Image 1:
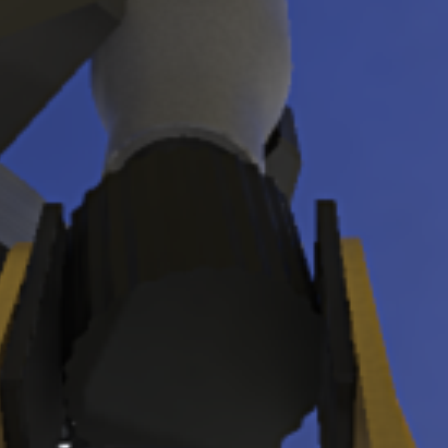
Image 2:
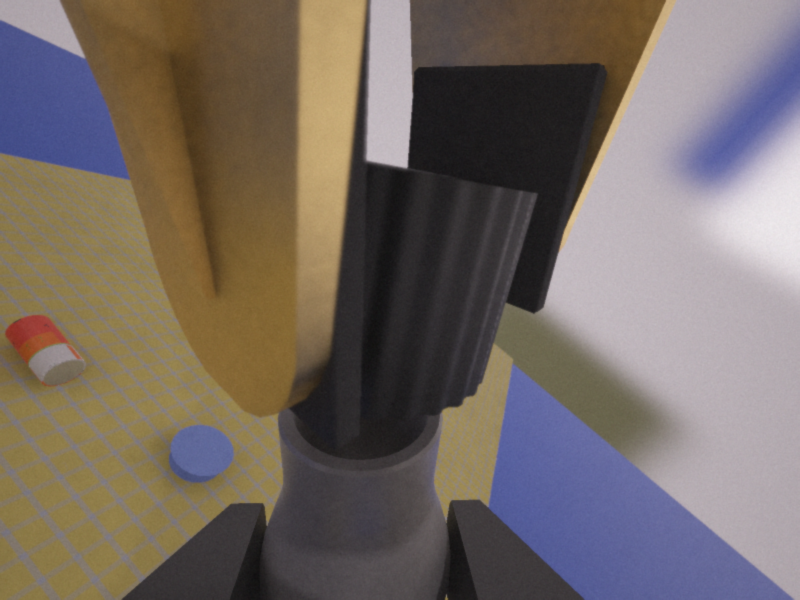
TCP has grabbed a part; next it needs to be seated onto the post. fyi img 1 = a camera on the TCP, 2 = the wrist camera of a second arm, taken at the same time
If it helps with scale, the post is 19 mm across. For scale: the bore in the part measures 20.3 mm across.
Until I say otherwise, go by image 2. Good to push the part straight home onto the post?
Not yet. Tilt the part's back end 6° to the left and 5° nearer to the camera, pivoting on its leading end. Then slide it straight on.
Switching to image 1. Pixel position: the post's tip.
(182, 194)
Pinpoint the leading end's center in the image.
(179, 246)
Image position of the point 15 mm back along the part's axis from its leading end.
(195, 351)
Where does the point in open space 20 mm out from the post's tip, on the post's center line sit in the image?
(173, 322)
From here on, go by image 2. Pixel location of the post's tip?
(362, 406)
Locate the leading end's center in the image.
(366, 343)
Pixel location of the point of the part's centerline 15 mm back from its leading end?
(389, 200)
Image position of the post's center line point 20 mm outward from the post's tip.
(367, 240)
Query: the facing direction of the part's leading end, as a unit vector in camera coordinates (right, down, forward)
[-0.18, 0.92, 0.35]
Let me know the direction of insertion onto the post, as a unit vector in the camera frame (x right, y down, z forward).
[-0.07, 0.89, 0.44]
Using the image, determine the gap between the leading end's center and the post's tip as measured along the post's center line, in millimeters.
8.6 mm
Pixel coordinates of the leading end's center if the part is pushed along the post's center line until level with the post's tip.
(364, 406)
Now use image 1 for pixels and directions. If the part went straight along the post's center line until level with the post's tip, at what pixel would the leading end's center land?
(183, 195)
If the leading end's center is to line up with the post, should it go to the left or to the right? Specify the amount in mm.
left, 0.1 mm
